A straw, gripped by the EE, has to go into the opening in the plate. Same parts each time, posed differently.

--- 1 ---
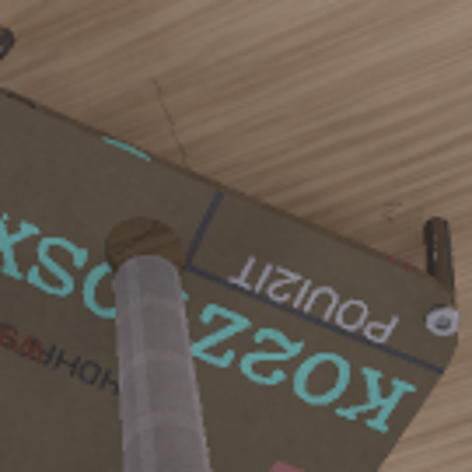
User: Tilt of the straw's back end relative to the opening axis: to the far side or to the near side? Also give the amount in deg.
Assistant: near side, 7°
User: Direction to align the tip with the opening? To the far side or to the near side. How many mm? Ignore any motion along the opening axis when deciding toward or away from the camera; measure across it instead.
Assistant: near side, 4.3 mm

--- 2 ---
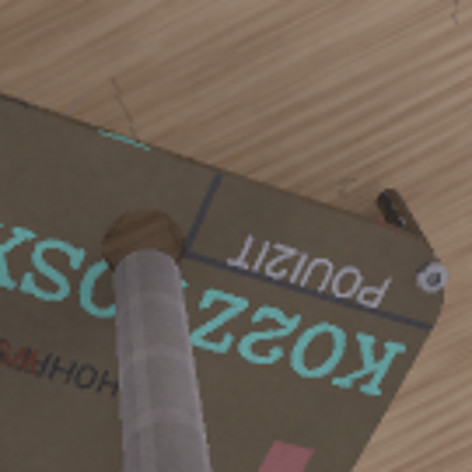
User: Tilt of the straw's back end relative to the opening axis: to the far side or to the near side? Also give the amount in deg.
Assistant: far side, 1°
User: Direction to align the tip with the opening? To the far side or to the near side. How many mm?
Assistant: near side, 5.0 mm

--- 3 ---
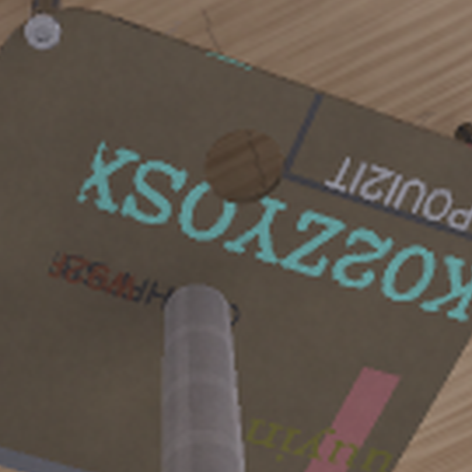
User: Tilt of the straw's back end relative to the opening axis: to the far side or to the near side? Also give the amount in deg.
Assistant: near side, 4°
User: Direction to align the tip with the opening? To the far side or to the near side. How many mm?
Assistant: near side, 19.7 mm

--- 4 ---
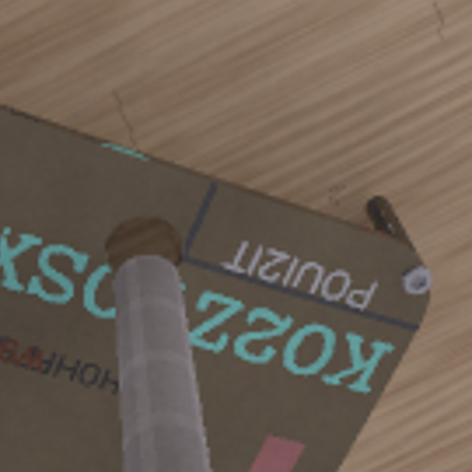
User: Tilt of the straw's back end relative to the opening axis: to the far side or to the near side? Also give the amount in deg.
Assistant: 0°
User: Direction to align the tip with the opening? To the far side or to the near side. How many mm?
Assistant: 0.0 mm

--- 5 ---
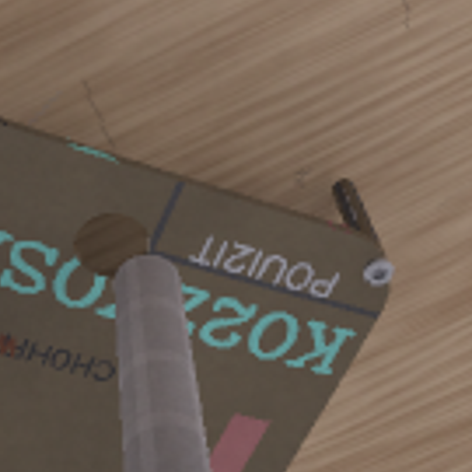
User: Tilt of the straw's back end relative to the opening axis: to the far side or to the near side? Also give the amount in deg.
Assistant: near side, 5°
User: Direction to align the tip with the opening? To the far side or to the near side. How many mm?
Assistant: far side, 2.9 mm

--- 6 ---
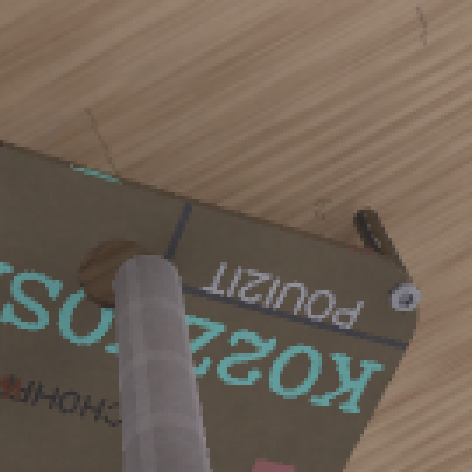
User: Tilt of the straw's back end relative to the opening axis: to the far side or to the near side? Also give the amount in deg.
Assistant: 0°
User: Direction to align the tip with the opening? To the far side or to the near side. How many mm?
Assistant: far side, 0.5 mm

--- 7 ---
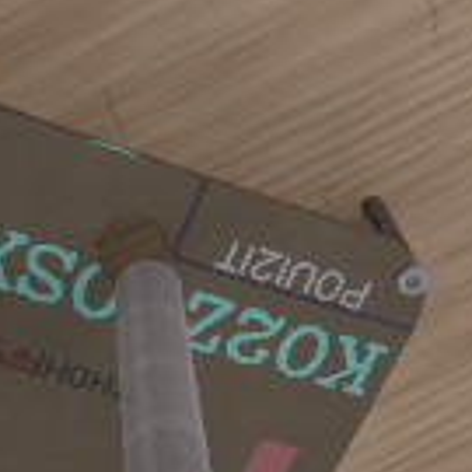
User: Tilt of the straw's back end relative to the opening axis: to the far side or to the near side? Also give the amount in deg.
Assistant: 0°
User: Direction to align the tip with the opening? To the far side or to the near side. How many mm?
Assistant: near side, 3.0 mm

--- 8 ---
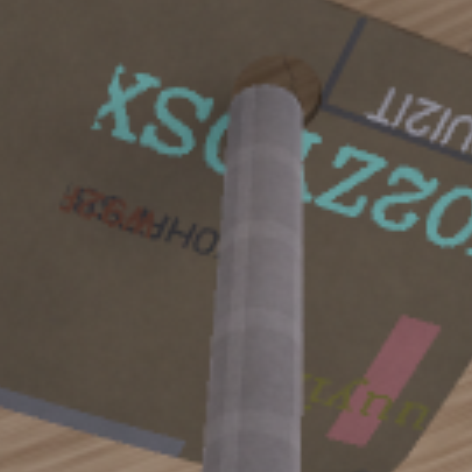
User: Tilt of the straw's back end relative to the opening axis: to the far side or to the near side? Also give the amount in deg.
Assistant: far side, 11°
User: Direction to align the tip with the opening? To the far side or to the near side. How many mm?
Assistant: near side, 1.5 mm
